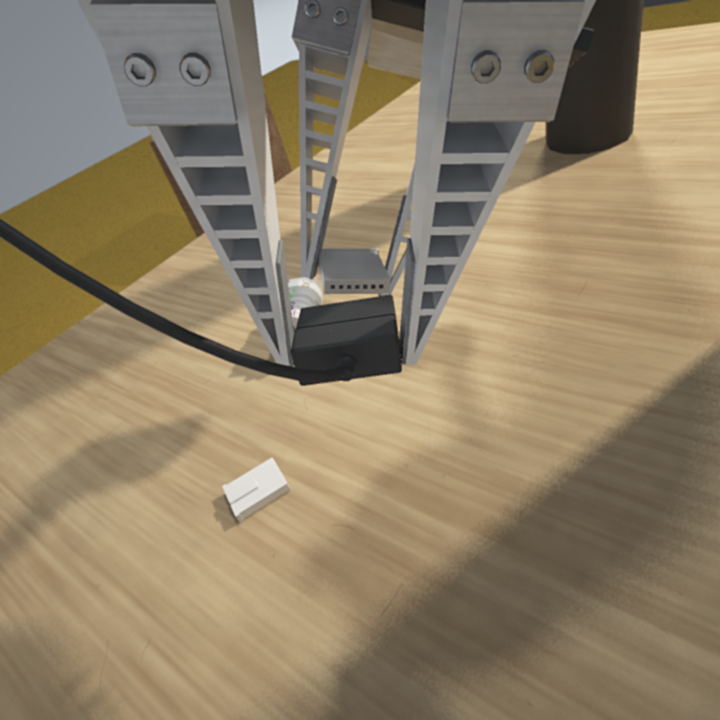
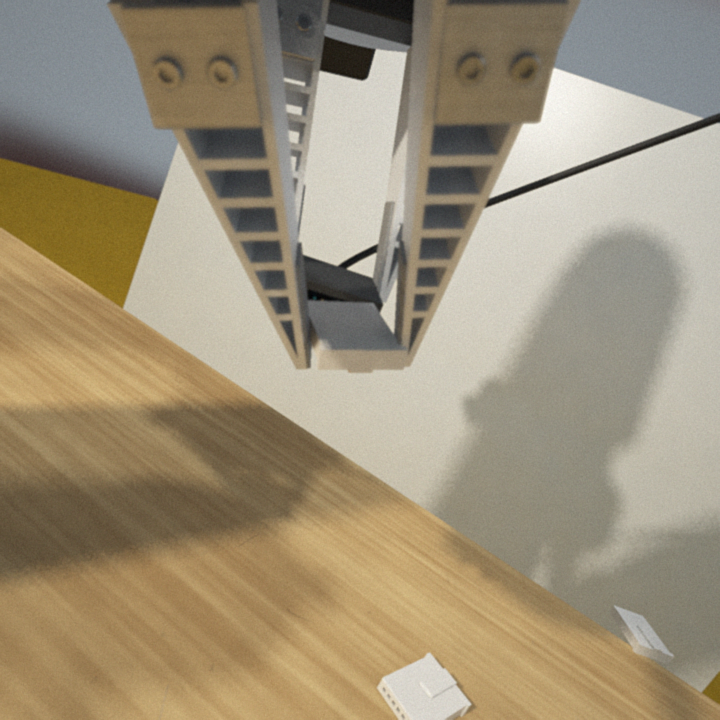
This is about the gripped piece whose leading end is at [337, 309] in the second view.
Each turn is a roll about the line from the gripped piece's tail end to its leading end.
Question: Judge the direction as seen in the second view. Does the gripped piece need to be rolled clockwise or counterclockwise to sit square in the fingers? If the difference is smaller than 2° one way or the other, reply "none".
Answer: counterclockwise
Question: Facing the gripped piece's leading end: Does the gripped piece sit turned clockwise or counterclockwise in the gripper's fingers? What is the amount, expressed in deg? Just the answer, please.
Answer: counterclockwise, 10°
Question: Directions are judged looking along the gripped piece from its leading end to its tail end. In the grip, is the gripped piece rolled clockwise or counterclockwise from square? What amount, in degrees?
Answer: counterclockwise, 10°
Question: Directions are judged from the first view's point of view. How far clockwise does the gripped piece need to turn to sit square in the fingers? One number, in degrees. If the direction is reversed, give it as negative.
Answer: 10
